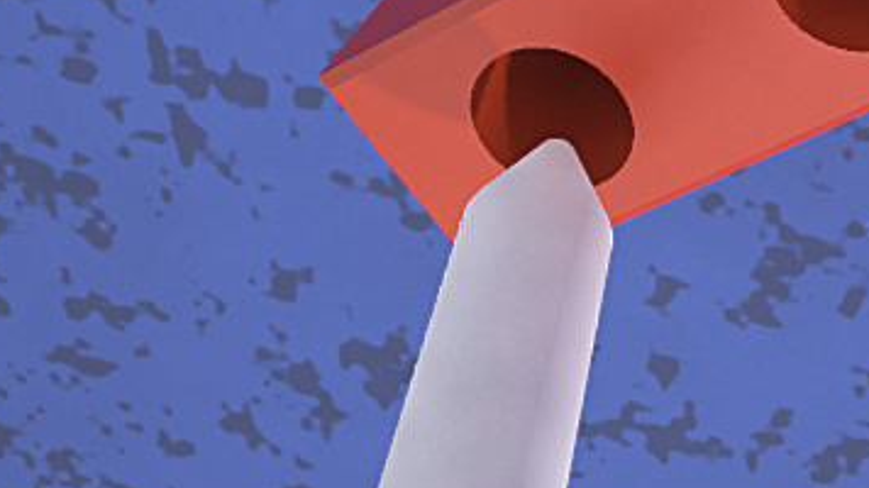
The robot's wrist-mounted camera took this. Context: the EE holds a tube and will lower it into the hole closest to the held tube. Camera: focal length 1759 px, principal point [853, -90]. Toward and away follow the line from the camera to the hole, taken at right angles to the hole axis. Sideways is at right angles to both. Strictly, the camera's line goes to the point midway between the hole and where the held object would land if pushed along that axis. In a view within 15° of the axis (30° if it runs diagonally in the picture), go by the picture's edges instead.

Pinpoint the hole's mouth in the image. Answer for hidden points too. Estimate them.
[551, 120]
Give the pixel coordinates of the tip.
[557, 153]
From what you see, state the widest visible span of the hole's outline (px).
171 px
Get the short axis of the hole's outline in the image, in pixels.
134 px
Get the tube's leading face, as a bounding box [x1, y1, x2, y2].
[539, 139, 574, 167]
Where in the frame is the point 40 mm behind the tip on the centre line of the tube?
[483, 449]
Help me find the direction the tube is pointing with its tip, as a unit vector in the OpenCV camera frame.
[0.00, -0.48, 0.88]
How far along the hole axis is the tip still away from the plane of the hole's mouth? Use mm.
1.5 mm
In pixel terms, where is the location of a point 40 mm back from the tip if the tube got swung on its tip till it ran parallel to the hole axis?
[397, 434]
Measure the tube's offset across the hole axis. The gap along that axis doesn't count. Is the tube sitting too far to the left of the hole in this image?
No
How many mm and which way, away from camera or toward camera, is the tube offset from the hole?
2.1 mm away from the camera.
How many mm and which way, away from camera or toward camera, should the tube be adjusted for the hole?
2.1 mm toward the camera.
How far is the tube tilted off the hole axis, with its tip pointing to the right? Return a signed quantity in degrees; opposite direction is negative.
-10
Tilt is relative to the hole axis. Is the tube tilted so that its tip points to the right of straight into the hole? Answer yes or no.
no
